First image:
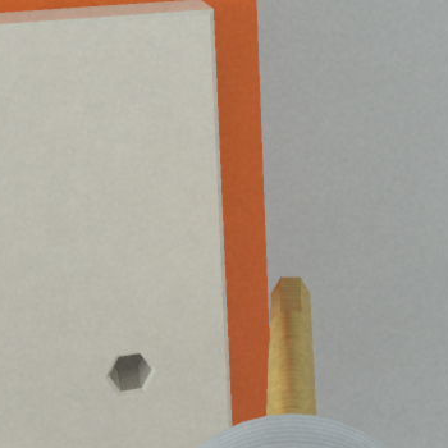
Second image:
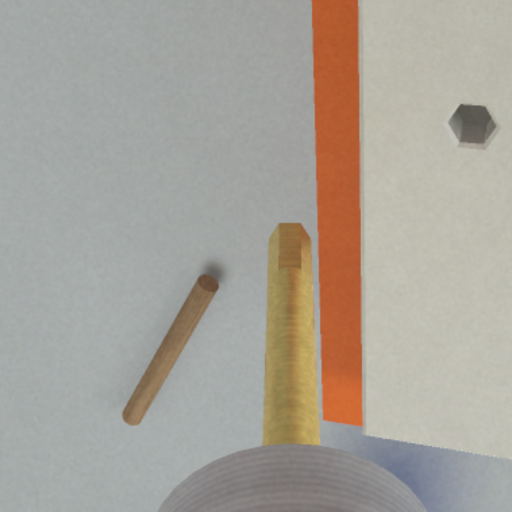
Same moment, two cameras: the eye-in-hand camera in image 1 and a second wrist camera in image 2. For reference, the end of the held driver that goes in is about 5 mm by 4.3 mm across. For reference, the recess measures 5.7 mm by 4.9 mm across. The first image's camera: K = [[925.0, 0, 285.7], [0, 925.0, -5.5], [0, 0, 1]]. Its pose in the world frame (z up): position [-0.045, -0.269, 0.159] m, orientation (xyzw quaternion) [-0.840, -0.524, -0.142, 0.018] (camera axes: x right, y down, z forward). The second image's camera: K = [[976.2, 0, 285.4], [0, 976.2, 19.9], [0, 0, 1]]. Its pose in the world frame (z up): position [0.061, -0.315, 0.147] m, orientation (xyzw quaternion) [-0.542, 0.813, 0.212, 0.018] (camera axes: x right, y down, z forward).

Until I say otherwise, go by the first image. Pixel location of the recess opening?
(130, 374)
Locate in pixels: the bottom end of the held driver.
(290, 292)
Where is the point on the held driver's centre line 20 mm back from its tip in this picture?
(291, 375)
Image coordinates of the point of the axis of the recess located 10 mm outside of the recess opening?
(138, 415)
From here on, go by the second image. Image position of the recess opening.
(471, 125)
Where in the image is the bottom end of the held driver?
(289, 237)
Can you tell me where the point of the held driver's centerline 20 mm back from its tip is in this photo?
(290, 346)
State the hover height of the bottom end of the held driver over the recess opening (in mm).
8.7
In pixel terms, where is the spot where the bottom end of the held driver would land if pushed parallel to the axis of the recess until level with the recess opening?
(307, 201)
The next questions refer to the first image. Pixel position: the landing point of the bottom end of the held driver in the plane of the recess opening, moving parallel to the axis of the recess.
(274, 265)
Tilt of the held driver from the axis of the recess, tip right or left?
right
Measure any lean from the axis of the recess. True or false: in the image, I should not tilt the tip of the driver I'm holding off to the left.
False
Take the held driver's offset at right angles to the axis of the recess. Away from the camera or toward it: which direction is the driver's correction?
Away from the camera.
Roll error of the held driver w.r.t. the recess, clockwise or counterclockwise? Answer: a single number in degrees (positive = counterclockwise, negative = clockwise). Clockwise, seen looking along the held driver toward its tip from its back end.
-2
